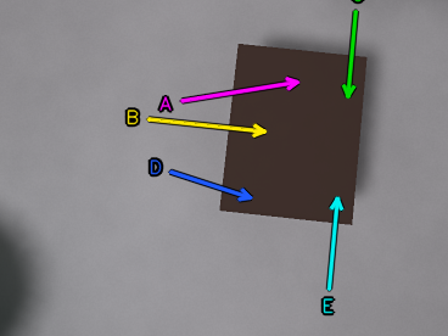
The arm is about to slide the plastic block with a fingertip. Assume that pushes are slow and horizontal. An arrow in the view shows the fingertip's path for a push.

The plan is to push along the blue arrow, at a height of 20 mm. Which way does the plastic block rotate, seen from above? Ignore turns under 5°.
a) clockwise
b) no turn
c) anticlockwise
c
